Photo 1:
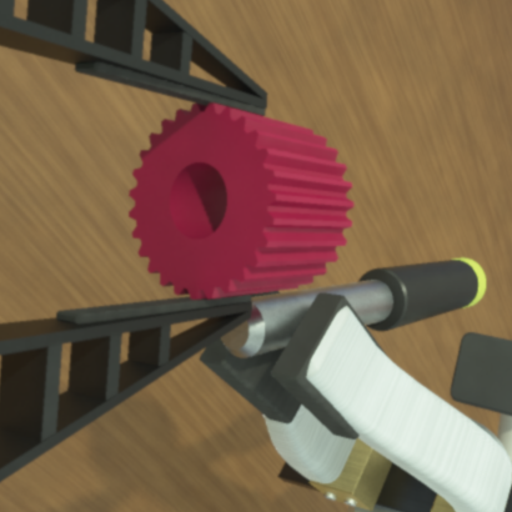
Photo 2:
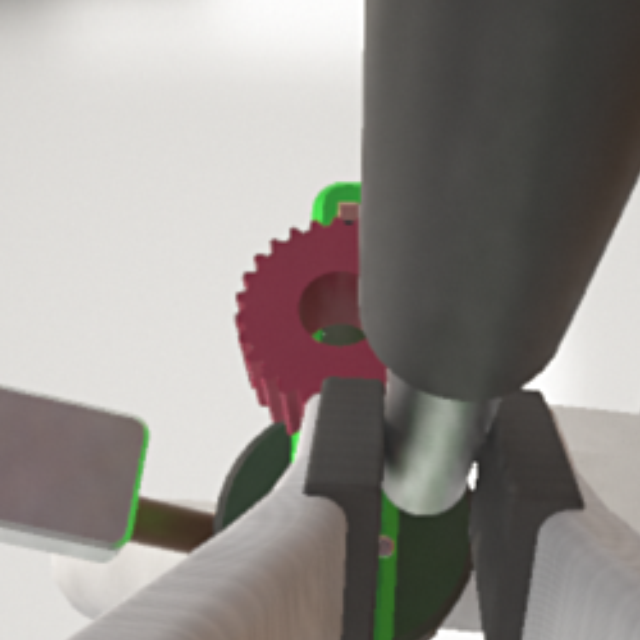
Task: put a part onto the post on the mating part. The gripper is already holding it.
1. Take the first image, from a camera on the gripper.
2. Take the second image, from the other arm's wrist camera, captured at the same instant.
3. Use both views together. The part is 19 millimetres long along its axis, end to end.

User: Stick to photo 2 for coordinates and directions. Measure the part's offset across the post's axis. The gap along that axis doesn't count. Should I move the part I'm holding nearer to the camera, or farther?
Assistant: I should move it nearer.

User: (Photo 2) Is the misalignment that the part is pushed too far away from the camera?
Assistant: Yes

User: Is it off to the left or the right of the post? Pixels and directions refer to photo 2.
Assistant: left
